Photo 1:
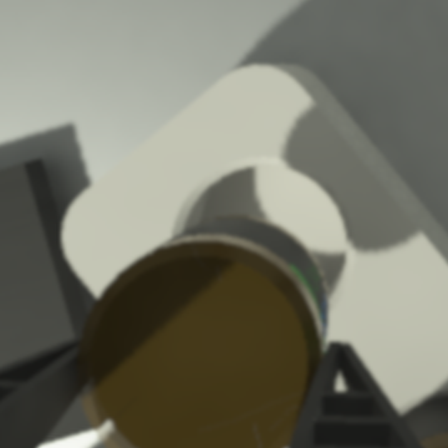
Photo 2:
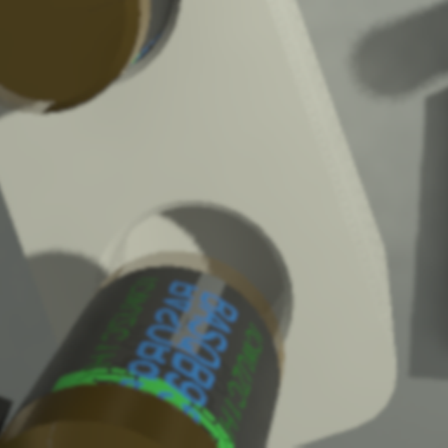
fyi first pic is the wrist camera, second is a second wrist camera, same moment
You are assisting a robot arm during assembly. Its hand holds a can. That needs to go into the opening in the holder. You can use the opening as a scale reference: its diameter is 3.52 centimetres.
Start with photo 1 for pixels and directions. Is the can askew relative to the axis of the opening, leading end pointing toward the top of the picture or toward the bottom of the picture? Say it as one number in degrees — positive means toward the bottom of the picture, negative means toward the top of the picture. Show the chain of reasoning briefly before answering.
Leading end at [236, 307]
30 mm back along its center line: [215, 340]
If it were straight, that would be at [204, 354]
The difference has a component of 13.9 px toward the top of the picture
At about 6.45 px/mm, that's 13.9 / 6.45 = 2.2 mm
Its back end leans asin(2.2 / 30) = 4° that way, so its leading end points toward the bottom of the picture
Answer: 4
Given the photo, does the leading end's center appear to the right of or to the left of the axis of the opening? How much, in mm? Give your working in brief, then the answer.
Leading end at [236, 307], opening at [262, 249]
Gap along the axis ≈ 26.4 mm
Pushed straight in, it lands at [257, 276]
Its miss has a component of 4.9 px left
Scale that way ≈ 4.75 px/mm
Offset = 4.9 / 4.75 = 1.0 mm
Answer: 1.0 mm left
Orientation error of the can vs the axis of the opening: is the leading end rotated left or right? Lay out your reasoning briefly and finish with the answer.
Leading end at [236, 307]
30 mm back along its center line: [215, 340]
If it were straight, that would be at [204, 354]
The difference has a component of 10.5 px right
At about 6.45 px/mm, that's 10.5 / 6.45 = 1.6 mm
Its back end leans asin(1.6 / 30) = 3° that way, so its leading end points left
Answer: Left
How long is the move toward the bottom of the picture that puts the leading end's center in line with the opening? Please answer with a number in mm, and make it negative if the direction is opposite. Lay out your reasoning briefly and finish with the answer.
Leading end at [236, 307], opening at [262, 249]
Gap along the axis ≈ 26.4 mm
Pushed straight in, it lands at [257, 276]
Its miss has a component of 27.2 px toward the bottom of the picture
Scale that way ≈ 4.75 px/mm
Offset = 27.2 / 4.75 = 5.7 mm
Answer: -5.7
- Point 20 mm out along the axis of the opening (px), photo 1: [247, 269]
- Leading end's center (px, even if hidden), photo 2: [184, 344]
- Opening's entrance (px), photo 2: [192, 299]
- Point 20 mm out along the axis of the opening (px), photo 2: [174, 353]
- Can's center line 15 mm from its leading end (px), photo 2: [160, 400]
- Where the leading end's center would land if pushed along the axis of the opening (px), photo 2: [207, 274]
